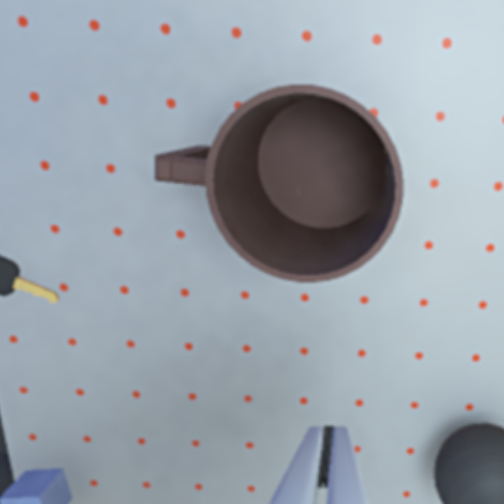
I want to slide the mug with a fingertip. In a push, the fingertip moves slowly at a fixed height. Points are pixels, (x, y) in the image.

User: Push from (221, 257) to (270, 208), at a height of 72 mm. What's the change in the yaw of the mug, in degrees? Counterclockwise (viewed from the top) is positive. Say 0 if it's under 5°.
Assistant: 0
